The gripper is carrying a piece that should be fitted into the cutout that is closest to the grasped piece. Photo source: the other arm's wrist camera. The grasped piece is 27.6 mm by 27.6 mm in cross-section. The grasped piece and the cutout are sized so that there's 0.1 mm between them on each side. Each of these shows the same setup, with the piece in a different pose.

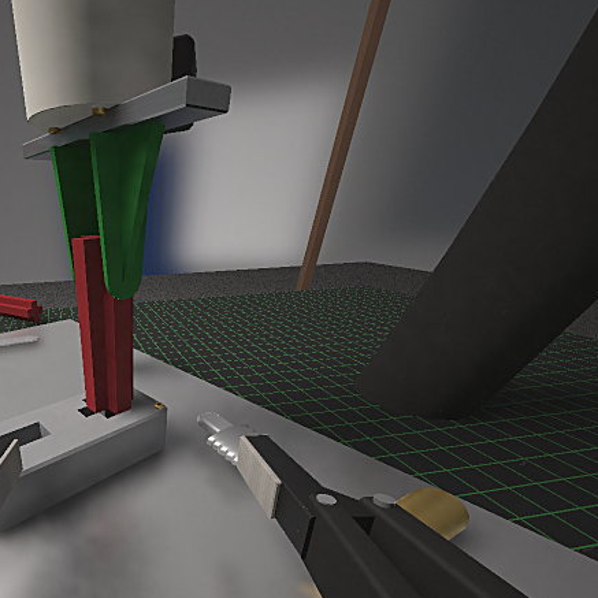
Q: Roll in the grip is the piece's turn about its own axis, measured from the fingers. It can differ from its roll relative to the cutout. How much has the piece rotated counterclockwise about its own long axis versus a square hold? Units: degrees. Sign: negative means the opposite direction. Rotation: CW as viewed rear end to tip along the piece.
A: 0
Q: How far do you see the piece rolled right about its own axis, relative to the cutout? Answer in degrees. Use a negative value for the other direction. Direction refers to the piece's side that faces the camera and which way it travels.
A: 0
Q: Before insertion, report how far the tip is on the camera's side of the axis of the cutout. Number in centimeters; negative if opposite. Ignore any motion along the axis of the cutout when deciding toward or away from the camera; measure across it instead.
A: -0.32
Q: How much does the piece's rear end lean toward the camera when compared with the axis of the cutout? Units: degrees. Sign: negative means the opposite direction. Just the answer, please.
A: 0

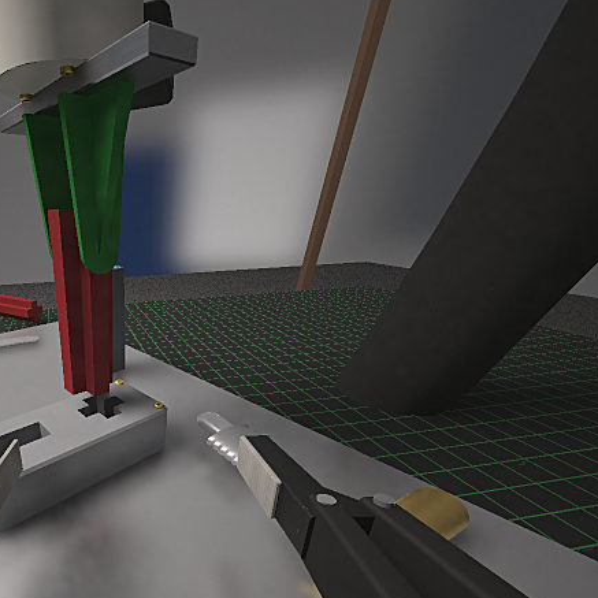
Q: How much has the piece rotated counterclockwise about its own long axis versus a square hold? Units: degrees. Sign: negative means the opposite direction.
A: 0
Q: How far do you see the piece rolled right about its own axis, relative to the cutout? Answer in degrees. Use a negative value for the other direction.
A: 0
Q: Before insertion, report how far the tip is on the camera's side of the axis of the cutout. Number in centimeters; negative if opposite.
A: -0.65
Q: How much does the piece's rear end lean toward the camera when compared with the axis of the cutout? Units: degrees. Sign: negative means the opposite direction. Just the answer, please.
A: 0

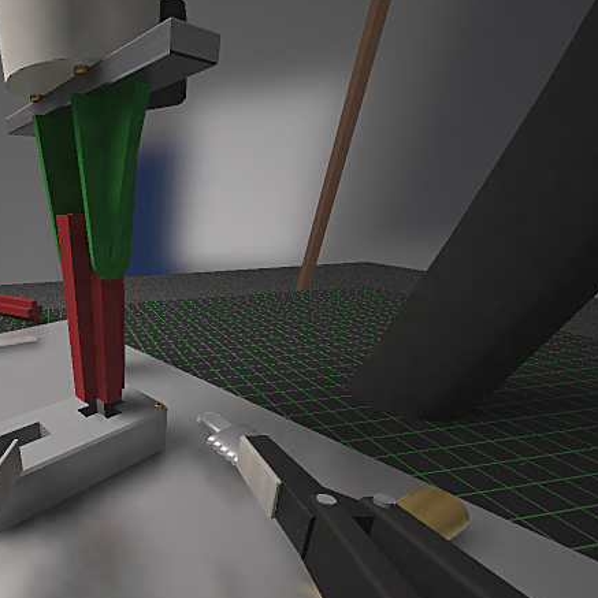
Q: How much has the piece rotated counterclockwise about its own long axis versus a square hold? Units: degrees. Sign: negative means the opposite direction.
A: 0
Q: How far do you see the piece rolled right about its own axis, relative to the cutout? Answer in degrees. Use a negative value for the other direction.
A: 0
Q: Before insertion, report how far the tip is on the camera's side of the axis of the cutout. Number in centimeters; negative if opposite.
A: 0.00
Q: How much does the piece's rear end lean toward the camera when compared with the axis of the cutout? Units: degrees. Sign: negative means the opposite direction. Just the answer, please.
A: 0

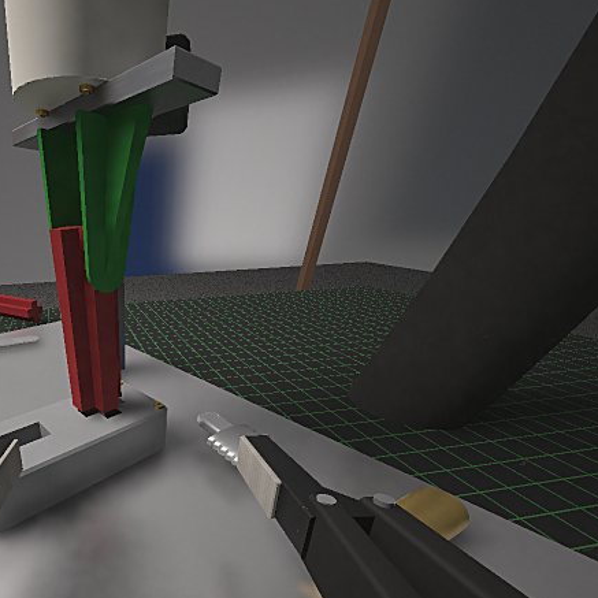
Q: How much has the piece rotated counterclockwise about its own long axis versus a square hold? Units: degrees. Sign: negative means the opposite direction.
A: 0
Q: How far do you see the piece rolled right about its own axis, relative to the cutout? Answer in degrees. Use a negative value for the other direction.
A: 0
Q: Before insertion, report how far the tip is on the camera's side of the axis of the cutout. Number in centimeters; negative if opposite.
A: 0.13
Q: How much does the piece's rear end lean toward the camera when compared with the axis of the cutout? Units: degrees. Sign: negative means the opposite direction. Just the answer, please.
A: 0

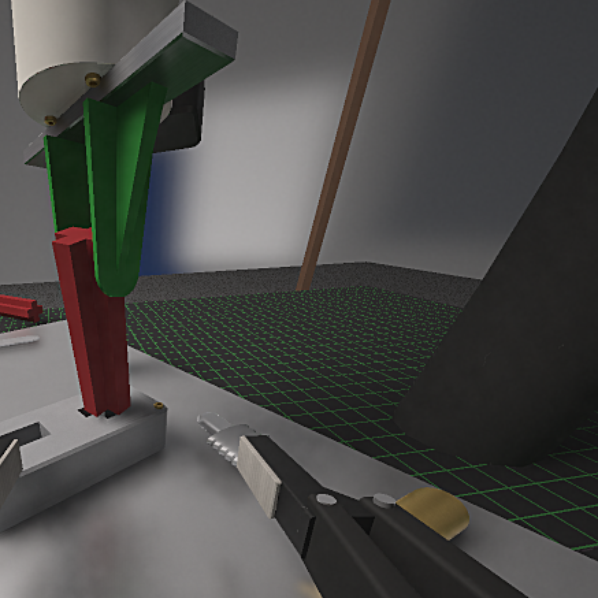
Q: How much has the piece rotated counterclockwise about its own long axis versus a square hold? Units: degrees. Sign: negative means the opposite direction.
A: 12
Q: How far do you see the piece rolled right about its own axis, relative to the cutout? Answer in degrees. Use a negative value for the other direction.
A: 11
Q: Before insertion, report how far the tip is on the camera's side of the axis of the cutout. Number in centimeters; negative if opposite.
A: 0.20
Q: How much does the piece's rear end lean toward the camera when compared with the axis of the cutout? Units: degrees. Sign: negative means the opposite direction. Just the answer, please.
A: 11

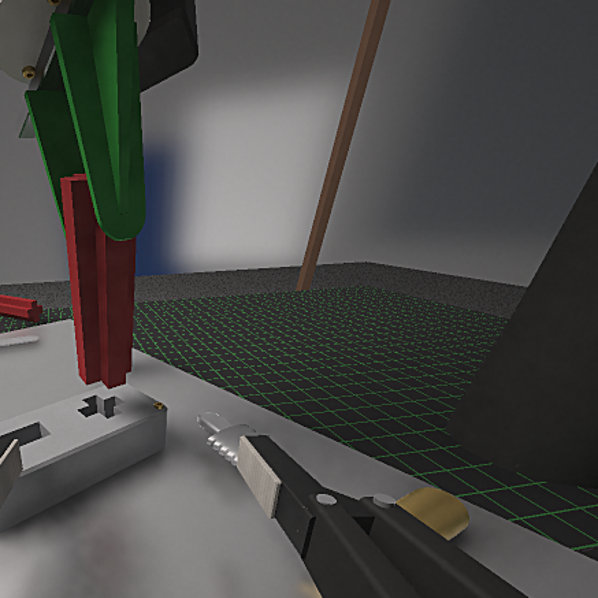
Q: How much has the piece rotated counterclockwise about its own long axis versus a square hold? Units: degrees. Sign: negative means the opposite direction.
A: -1
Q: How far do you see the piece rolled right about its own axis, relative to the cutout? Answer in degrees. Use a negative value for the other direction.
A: -8
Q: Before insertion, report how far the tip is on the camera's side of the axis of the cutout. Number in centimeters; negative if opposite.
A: 0.23
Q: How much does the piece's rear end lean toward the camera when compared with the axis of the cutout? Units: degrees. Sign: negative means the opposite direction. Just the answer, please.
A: 9
